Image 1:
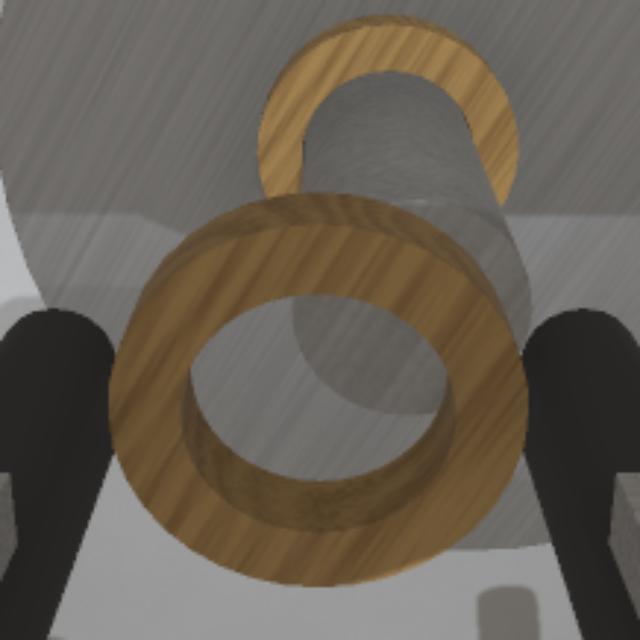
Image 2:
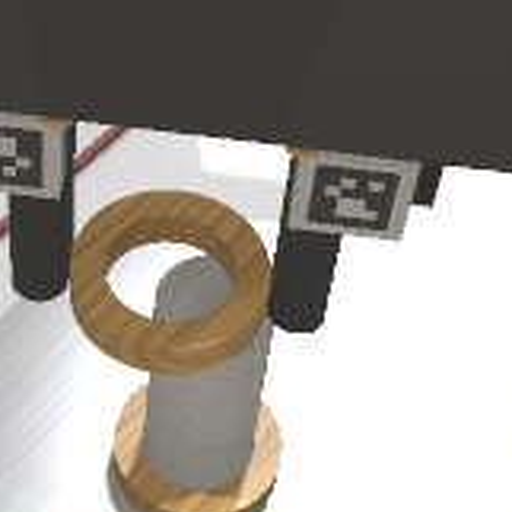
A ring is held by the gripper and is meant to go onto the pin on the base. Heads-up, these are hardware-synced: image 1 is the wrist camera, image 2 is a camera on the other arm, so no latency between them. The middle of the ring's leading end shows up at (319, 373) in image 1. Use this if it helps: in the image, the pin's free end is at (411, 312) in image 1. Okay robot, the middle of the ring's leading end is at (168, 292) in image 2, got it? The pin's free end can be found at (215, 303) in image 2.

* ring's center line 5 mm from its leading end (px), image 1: (318, 404)
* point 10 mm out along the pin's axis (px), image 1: (420, 367)
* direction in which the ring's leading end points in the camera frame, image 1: [0.00, -0.37, 0.93]
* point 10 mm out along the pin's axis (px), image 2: (220, 267)
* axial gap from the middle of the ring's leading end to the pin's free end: 5.5 mm
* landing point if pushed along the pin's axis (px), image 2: (166, 311)
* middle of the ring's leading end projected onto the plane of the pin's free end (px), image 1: (319, 343)
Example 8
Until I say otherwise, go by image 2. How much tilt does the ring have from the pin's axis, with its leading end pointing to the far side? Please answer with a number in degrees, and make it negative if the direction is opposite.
0
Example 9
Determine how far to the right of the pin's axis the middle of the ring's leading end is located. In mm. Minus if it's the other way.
-8.4
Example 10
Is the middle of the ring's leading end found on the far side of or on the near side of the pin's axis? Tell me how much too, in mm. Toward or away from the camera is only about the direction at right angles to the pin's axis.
near side, 3.1 mm
